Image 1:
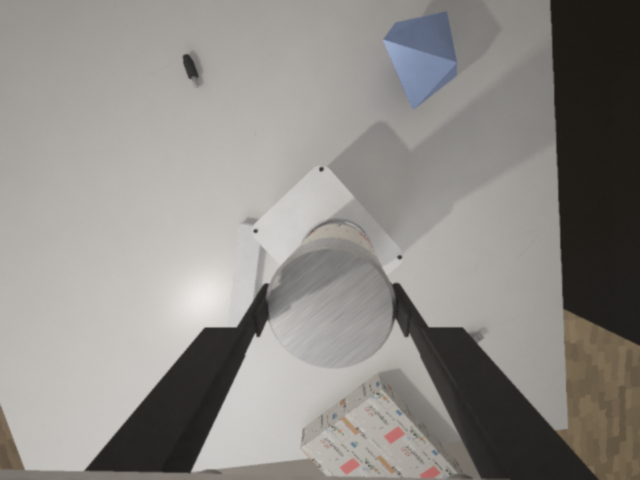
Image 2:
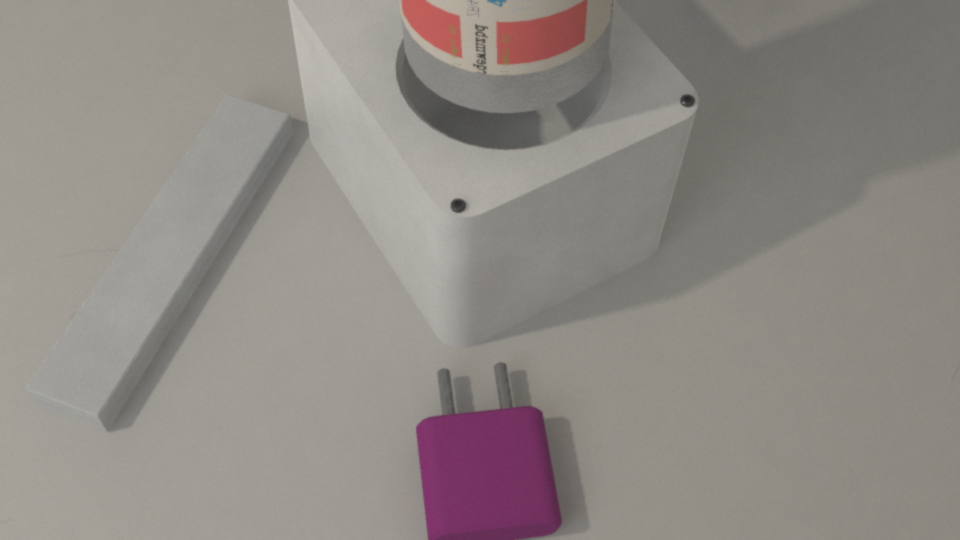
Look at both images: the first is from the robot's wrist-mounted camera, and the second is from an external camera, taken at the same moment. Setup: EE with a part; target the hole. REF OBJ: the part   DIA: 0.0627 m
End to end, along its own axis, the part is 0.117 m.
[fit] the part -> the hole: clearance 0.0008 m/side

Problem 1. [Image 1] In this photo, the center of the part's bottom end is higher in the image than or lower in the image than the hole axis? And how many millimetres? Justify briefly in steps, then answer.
Leading end at (336, 257), hole at (336, 254)
Gap along the axis ≈ 11.2 mm
Pushed straight in, it lands at (336, 255)
Its miss has a component of 0.1 px down in the image
Scale that way ≈ 1.06 px/mm
Offset = 0.1 / 1.06 = 0.1 mm
So: Lower, 0.1 mm
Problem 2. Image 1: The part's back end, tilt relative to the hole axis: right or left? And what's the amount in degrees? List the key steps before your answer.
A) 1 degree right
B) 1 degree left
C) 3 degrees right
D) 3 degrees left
Leading end at (336, 257)
50 mm back along its center line: (334, 272)
If it were straight, that would be at (338, 272)
The difference has a component of 3.8 px left
At about 1.41 px/mm, that's 3.8 / 1.41 = 2.7 mm
Its back end leans asin(2.7 / 50) = 3° that way, so its leading end points right
So: D
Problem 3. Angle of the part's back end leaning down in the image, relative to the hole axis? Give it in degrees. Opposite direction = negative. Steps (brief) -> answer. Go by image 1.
Leading end at (336, 257)
50 mm back along its center line: (334, 272)
If it were straight, that would be at (338, 272)
The difference has a component of 0.3 px up in the image
At about 1.37 px/mm, that's 0.3 / 1.37 = 0.2 mm
Its back end leans asin(0.2 / 50) = 0° that way
So: 0
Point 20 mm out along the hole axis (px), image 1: (336, 259)
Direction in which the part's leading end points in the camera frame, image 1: [0.09, -0.15, 0.98]
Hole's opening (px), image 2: (503, 65)
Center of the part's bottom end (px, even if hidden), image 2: (506, 40)
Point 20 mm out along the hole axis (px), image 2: (506, 19)
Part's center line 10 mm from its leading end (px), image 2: (506, 16)
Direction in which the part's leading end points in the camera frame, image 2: [0.03, 0.56, 0.83]
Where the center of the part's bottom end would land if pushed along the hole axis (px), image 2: (505, 66)
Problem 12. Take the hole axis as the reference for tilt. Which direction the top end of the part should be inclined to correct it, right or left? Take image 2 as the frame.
It should be inclined to the right.
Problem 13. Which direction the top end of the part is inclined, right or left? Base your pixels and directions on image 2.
It is inclined to the left.
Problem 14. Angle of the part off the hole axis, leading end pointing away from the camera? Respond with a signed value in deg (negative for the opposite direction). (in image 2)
-1
